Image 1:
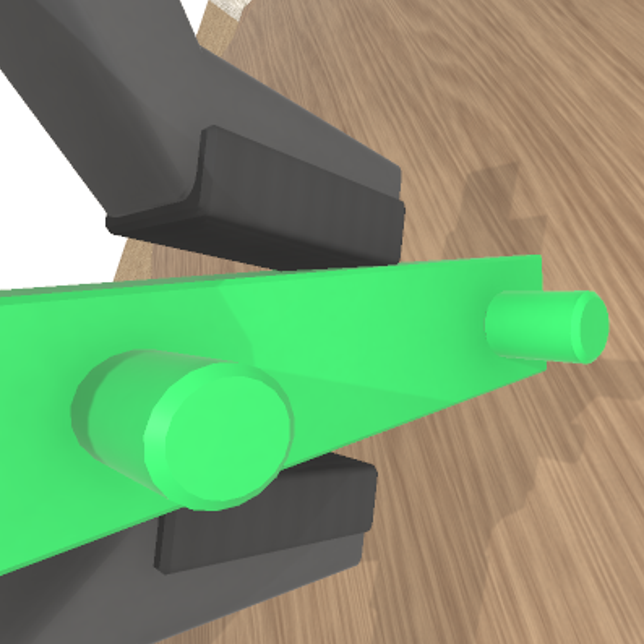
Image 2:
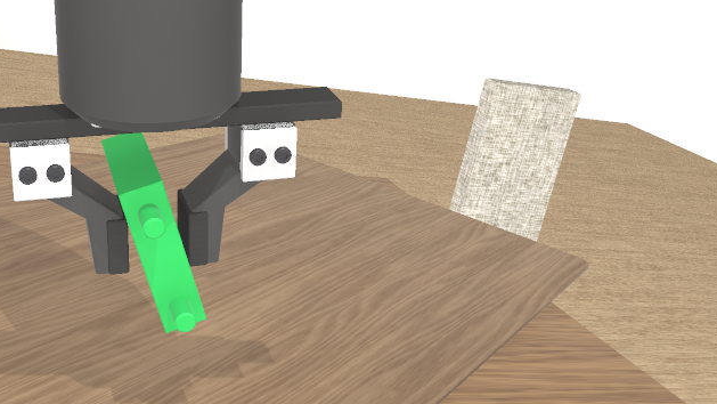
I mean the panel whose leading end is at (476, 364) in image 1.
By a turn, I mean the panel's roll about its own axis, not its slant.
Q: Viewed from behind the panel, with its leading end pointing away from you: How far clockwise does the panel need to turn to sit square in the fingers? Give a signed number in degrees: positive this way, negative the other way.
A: -15
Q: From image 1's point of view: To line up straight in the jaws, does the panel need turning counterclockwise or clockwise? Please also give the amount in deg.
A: 15° clockwise
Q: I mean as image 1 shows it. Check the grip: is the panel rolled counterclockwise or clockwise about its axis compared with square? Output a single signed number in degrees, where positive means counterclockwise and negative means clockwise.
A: +15
